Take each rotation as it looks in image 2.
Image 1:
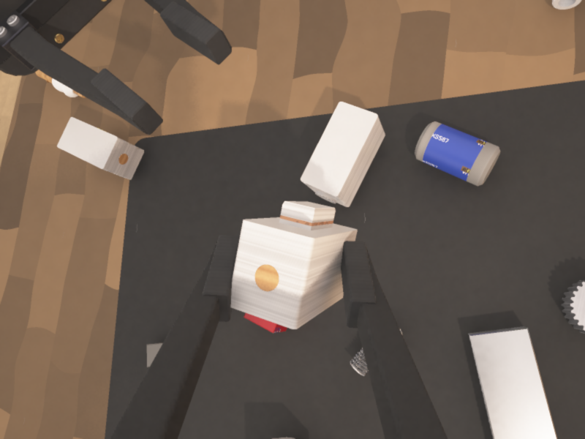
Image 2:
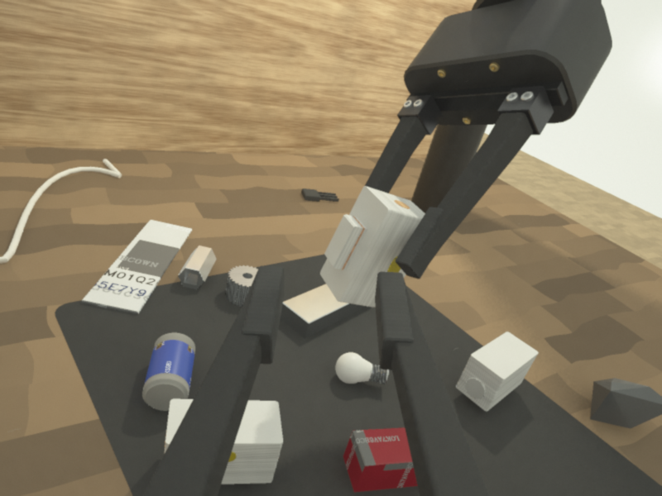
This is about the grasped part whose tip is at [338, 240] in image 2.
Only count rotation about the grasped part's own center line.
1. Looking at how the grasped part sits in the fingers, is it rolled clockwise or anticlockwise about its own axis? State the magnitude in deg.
23° clockwise

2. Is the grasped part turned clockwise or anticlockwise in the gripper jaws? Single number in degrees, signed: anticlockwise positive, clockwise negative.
-23
